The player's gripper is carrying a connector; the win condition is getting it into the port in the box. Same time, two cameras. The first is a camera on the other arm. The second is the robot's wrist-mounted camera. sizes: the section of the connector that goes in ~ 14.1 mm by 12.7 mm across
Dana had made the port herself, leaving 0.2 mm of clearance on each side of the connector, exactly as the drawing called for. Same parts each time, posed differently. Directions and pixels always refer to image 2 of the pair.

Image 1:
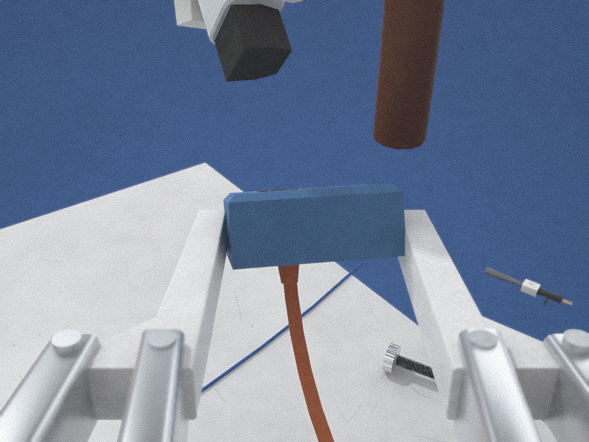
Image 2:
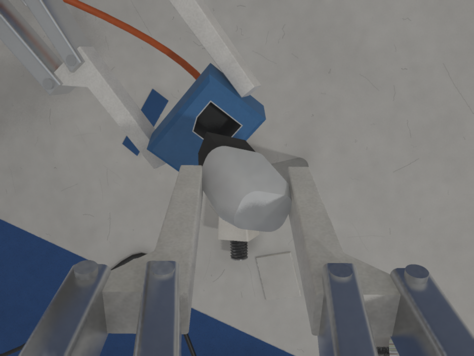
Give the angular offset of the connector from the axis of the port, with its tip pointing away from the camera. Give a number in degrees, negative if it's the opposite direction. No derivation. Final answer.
-3

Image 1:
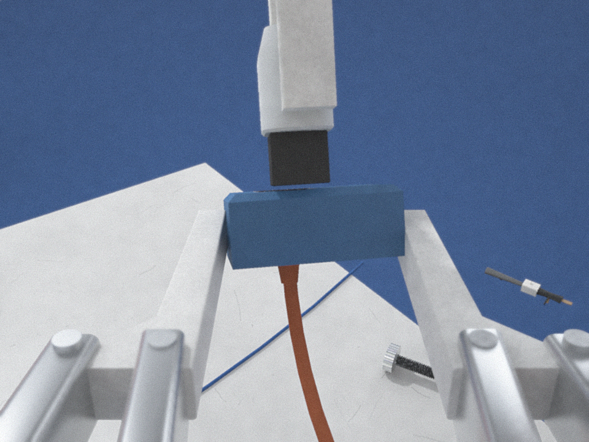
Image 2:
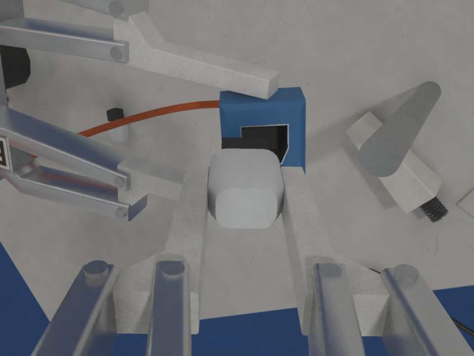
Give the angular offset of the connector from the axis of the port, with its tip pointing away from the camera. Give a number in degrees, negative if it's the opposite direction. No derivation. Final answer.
0

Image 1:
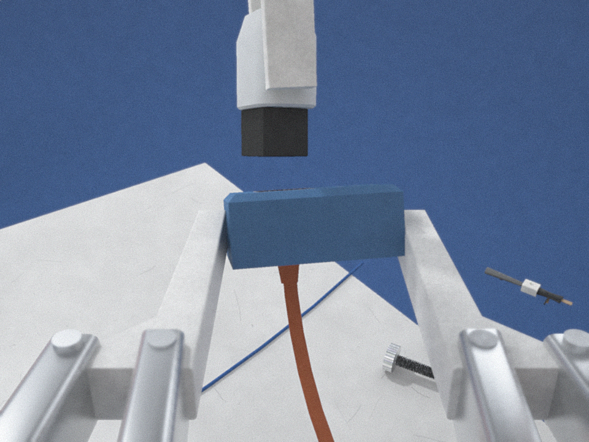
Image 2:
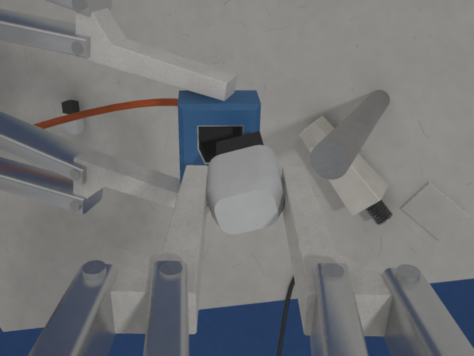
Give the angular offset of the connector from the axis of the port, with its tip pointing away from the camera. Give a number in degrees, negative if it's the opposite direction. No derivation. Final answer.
-3
